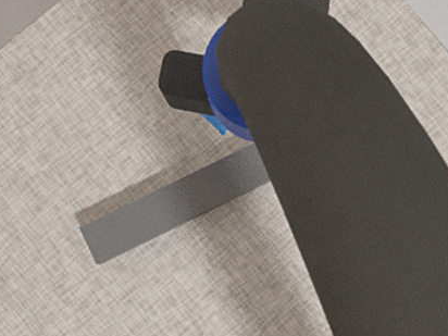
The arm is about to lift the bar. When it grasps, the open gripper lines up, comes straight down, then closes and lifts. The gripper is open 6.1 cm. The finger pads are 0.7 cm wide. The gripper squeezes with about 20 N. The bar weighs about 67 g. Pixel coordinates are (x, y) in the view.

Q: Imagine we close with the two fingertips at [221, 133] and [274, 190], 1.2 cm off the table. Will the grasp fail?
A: No
